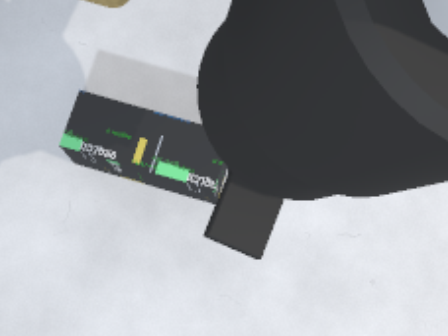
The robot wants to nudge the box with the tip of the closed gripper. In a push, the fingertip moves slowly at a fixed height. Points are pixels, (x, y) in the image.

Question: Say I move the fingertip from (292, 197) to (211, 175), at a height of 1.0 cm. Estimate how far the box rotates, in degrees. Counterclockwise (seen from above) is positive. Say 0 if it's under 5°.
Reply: 0
